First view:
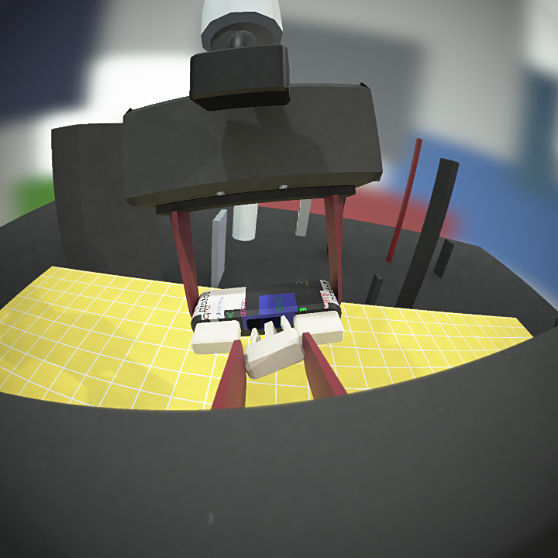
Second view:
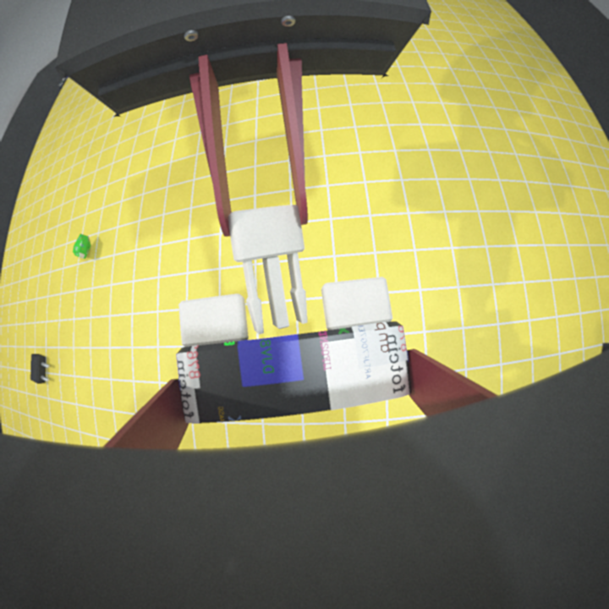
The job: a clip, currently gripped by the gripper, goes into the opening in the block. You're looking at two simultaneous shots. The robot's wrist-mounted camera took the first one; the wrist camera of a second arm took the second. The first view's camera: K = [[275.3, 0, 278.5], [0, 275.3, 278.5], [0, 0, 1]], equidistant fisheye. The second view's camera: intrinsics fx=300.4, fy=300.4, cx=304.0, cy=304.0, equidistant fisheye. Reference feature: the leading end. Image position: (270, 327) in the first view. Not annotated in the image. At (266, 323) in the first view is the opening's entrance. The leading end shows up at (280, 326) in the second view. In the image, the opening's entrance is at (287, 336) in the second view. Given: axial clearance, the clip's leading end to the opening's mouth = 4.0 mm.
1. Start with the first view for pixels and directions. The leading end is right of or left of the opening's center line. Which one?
Right
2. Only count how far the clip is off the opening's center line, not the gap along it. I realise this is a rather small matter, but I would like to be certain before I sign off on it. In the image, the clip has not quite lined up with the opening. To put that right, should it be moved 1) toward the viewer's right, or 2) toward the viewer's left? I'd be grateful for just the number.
2
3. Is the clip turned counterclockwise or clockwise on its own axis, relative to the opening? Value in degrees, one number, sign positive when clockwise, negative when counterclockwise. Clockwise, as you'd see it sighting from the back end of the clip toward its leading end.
-17.9
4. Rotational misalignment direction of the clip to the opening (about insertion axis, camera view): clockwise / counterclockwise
counterclockwise
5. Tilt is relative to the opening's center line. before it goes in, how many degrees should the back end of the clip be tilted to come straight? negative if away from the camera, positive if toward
-20.4°
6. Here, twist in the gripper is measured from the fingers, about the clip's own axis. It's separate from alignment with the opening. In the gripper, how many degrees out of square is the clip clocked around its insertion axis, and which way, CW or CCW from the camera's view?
17.9° CCW
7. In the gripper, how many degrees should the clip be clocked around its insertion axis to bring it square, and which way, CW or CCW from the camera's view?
17.9° CW
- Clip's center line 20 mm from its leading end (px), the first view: (272, 340)
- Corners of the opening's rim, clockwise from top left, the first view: (245, 319), (286, 315), (287, 327), (247, 330)
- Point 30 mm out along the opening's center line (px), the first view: (268, 360)
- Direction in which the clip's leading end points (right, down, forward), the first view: [-0.07, -0.15, 0.99]
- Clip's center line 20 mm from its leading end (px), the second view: (272, 274)
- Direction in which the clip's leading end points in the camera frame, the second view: [0.14, 0.97, 0.21]
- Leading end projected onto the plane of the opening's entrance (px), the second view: (282, 336)
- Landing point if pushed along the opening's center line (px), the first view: (270, 323)
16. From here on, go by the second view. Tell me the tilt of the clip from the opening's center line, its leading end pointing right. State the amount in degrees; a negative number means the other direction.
2.2
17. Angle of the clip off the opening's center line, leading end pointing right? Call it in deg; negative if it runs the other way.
2.2
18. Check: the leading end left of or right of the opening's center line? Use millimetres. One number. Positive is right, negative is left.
-2.2
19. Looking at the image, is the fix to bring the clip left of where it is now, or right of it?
The fix is to bring it right.
